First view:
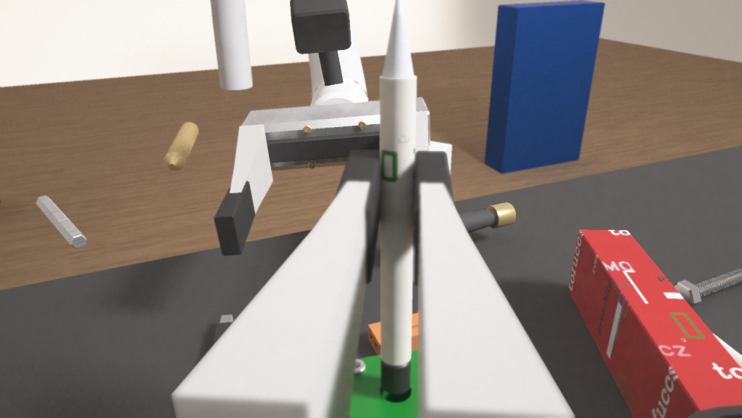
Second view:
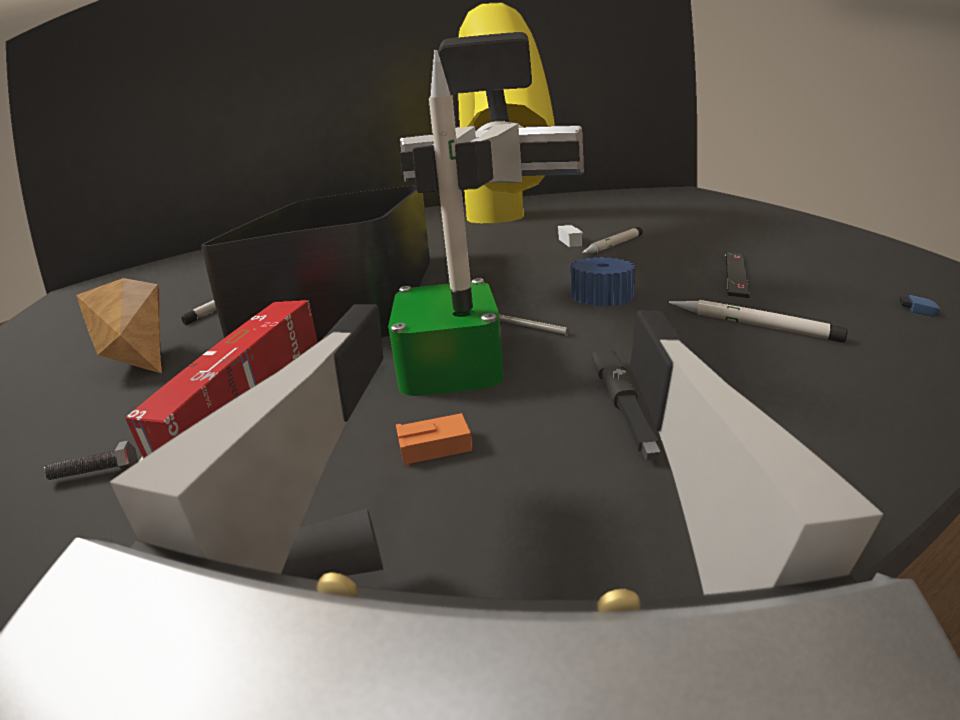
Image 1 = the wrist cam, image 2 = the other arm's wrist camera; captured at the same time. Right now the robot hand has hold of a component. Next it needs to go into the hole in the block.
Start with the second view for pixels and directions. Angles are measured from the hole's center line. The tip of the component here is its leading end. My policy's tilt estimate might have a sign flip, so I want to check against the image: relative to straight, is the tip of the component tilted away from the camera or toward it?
The tip is tilted away from the camera.

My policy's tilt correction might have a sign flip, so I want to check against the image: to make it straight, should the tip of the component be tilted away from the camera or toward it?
The tip should be tilted toward the camera.

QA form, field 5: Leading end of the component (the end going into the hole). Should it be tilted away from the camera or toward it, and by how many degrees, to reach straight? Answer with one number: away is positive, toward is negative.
-5°
